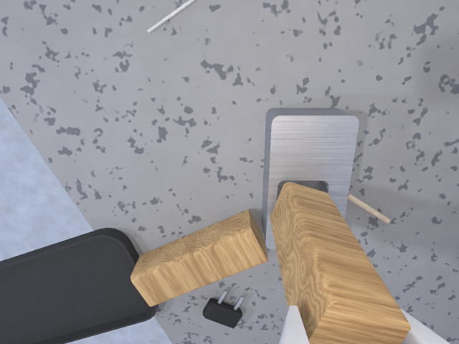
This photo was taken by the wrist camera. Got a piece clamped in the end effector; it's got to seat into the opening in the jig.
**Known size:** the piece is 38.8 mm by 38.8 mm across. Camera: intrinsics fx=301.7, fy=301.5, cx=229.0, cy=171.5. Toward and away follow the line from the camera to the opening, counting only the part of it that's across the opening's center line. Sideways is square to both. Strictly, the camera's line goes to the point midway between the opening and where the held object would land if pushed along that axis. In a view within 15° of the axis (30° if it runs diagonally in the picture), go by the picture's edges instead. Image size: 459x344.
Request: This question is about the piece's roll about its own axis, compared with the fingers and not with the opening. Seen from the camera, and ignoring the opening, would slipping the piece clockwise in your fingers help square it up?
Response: No

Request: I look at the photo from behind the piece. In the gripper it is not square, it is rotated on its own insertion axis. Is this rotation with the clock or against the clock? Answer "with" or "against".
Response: with

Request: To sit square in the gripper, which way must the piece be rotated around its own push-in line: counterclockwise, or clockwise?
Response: It must be rotated counterclockwise, by 17 degrees.

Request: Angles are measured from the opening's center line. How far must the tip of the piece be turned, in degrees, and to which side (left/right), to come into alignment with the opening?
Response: 2 degrees, left

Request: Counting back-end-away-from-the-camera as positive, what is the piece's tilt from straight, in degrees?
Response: 2 degrees

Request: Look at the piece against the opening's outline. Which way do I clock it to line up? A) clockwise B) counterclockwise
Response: B

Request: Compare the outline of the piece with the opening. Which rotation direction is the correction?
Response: Counterclockwise

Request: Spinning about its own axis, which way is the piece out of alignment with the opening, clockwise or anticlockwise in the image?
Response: It's out clockwise.

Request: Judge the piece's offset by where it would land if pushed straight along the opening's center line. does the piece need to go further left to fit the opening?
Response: no

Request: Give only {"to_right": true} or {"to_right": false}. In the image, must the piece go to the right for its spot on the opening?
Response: {"to_right": true}

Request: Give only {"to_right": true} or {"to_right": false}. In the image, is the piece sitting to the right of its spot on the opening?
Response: {"to_right": false}
